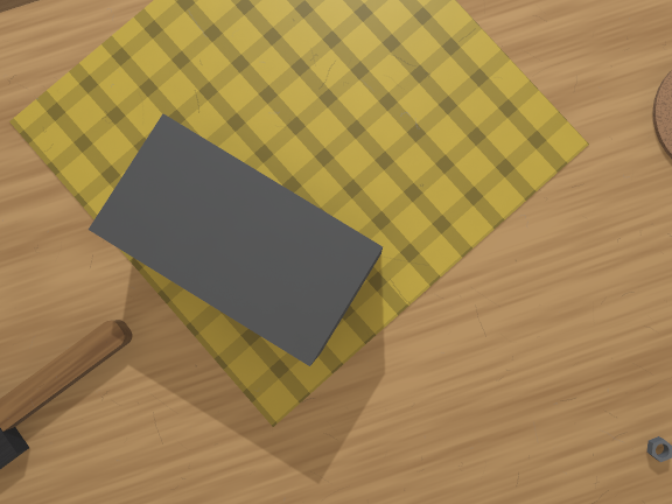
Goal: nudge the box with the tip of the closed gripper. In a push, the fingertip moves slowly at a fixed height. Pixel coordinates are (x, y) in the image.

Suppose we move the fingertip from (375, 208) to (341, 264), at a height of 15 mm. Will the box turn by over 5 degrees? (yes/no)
yes
